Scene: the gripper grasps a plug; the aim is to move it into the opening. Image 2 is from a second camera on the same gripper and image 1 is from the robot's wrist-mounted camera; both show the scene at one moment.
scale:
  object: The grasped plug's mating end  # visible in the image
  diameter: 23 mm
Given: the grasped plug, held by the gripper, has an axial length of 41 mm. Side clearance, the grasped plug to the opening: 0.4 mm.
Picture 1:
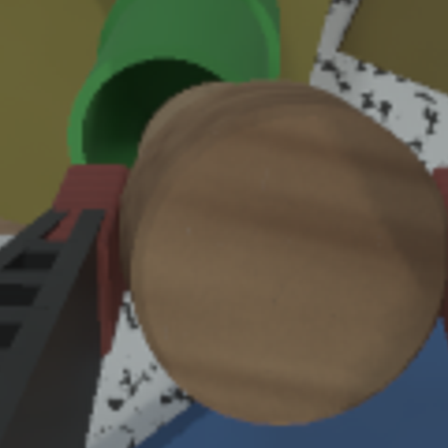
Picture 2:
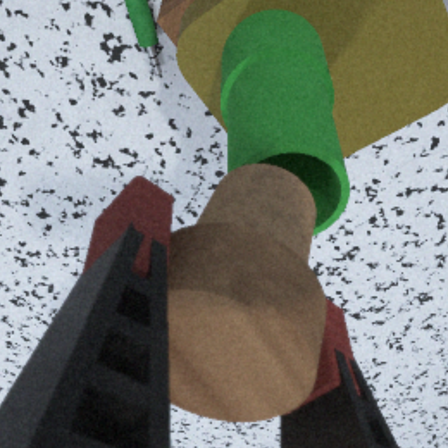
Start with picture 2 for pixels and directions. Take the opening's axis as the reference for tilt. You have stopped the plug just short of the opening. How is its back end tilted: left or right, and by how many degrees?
Left, 14°
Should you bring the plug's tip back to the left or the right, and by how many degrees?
The left, 14°
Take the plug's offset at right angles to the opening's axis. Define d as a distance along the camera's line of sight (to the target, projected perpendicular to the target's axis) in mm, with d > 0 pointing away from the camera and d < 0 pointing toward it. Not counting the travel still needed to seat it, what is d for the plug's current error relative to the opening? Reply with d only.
-6
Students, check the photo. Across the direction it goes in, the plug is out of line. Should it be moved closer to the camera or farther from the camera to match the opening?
Farther
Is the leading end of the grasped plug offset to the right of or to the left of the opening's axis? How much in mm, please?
Left, 6 mm
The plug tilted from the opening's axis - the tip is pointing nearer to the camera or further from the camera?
Further
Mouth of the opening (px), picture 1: (166, 140)
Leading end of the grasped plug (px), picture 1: (219, 164)
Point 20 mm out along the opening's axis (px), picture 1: (151, 196)
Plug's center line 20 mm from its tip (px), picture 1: (251, 207)
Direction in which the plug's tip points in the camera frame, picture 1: [-0.19, -0.11, 0.98]
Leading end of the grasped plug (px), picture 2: (263, 210)
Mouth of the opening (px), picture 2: (288, 197)
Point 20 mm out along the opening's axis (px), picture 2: (295, 259)
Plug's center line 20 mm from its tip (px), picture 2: (241, 272)
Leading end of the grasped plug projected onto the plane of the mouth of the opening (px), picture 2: (261, 179)
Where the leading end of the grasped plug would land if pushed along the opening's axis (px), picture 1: (223, 137)
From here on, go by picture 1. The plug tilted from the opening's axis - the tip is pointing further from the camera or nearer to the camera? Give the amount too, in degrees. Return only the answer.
Further, 9°
